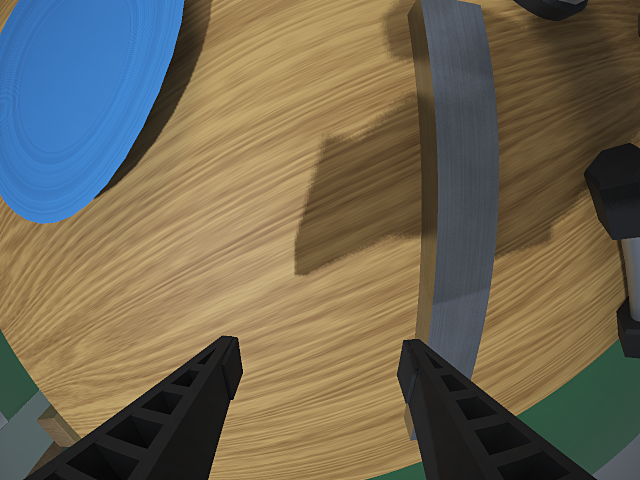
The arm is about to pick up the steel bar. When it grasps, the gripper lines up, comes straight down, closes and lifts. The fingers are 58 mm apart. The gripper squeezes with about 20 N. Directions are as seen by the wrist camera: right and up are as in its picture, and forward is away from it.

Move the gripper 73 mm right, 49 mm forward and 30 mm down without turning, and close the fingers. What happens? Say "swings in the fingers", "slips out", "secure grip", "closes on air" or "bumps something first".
swings in the fingers

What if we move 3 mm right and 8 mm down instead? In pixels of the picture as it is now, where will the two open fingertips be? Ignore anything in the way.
(248, 375) and (404, 376)
